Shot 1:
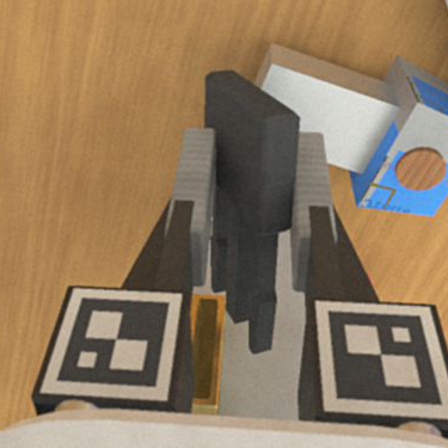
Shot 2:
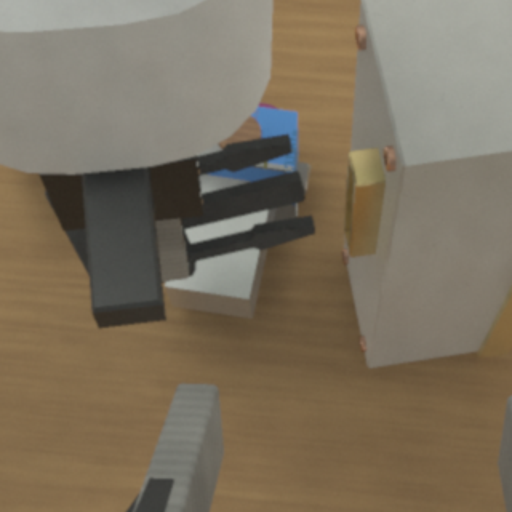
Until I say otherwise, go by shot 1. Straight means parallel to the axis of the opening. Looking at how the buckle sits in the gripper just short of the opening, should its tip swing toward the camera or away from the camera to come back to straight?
Its tip should swing 10° away from the camera.

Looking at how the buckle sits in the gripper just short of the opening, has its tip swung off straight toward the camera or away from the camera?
Its tip has swung 10° toward the camera.

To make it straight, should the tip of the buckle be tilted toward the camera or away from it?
The tip should be tilted 10° away from the camera.

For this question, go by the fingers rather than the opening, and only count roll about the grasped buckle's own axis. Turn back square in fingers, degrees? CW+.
+26°

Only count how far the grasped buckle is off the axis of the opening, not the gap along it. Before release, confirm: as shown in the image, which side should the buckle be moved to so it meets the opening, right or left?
Left

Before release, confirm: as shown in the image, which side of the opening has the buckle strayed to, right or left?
Right

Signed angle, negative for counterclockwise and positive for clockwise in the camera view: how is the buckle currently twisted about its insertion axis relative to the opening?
-26°
